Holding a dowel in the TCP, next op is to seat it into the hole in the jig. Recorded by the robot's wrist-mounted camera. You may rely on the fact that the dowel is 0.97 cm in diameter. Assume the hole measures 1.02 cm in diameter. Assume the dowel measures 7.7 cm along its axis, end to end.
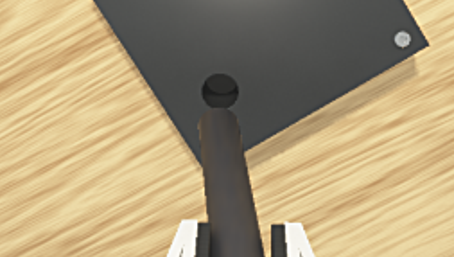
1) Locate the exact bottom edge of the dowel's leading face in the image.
x=217, y=137

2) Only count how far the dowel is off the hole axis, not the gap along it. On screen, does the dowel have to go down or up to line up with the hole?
Up

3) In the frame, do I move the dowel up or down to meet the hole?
up

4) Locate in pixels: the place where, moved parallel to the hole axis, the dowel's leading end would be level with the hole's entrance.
x=221, y=98

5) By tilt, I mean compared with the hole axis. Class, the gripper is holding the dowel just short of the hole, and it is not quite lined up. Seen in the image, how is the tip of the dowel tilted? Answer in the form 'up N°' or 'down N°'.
up 15°

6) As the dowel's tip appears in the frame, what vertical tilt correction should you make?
Tip tilted down

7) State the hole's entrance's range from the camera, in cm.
18.1 cm

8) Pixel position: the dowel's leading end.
x=218, y=123

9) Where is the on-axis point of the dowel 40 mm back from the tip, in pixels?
x=234, y=236

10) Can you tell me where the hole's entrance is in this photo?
x=220, y=92

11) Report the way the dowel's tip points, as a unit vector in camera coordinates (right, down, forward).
[-0.05, -0.42, 0.91]

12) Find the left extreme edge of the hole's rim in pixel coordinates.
x=201, y=92

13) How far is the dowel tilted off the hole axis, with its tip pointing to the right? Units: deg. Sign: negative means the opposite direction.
-7
